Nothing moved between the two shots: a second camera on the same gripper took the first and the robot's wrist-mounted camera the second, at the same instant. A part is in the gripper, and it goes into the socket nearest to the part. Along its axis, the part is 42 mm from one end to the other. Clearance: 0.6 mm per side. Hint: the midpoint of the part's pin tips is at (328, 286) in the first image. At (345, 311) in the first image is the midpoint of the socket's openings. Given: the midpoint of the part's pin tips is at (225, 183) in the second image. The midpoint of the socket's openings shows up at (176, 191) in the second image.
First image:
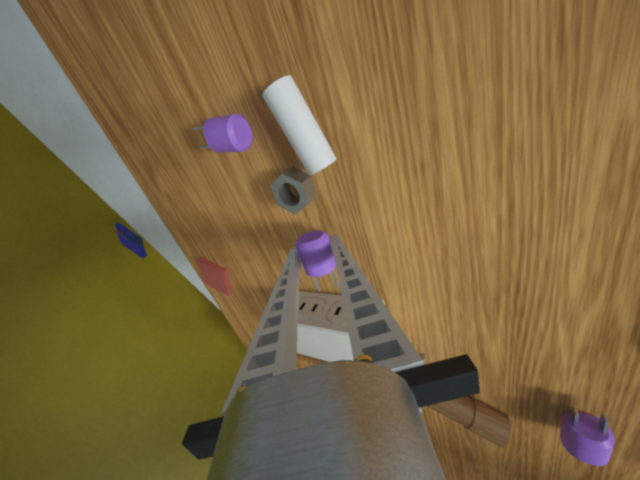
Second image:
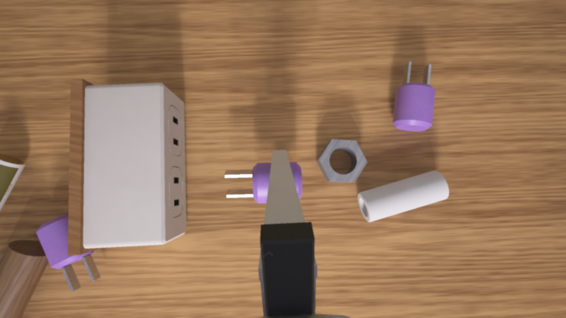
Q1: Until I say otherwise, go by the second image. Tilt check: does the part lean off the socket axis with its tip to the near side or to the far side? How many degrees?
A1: 2° to the near side

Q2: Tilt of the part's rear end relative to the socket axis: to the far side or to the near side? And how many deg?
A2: 2° to the far side

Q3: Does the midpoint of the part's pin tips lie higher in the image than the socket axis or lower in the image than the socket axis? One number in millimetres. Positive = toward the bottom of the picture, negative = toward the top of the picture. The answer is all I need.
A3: -3.0

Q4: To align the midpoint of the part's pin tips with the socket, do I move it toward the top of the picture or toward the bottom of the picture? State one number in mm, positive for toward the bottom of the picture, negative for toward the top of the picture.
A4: 3.0

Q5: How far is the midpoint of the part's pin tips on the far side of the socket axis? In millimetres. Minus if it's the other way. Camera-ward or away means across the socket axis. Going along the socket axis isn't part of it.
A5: -4.1

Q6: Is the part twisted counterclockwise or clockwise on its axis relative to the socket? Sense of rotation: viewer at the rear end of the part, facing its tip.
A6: Counterclockwise

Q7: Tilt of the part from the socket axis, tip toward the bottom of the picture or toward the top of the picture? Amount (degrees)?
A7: 1° up

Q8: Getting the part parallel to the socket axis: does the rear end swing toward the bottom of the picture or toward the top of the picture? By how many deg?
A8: 1° up
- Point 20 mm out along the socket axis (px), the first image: (337, 292)
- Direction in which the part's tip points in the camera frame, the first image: [0.29, 0.87, 0.39]
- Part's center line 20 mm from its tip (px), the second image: (261, 182)
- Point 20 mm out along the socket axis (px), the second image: (211, 189)
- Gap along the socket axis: 28.9 mm
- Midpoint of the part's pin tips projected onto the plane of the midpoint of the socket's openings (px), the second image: (173, 186)
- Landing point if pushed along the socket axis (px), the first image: (339, 315)
